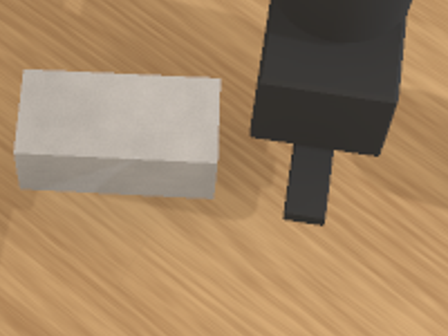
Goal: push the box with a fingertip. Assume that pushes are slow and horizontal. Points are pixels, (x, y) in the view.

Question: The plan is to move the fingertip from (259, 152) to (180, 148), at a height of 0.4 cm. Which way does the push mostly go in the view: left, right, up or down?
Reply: left

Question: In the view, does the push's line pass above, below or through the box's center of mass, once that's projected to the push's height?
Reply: Through it

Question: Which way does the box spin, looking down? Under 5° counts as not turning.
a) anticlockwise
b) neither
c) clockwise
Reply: b
